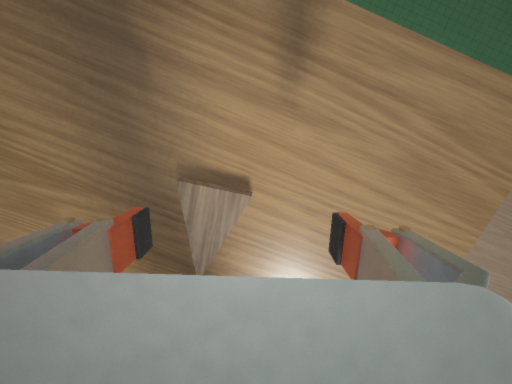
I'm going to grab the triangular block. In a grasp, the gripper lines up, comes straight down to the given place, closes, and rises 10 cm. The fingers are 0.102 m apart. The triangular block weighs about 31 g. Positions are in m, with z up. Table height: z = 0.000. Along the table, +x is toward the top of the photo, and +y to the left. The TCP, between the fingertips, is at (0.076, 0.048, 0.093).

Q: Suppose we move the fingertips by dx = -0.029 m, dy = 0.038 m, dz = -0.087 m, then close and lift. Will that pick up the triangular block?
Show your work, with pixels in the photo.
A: Open fingertips: (155, 219) and (261, 222)
Their height above the table: 0.007 m
Way in: clear.
The fingers overlap it by 0.009 m from their tips.
Width at the pads: 0.052 m
Once gripped, the pads press on it about 20° from head-on.
Weight: about 31 g
Center of mass: (210, 219), 0.003 m horizontally from the middle of where it's gripped
The pads can hold that.
Answer: Yes

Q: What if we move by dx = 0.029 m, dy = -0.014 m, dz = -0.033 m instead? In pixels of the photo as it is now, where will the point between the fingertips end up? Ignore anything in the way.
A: (264, 171)

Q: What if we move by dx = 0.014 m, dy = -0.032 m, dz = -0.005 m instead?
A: (296, 204)

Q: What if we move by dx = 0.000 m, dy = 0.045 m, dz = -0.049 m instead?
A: (187, 204)

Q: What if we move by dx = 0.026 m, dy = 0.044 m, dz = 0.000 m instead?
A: (158, 184)
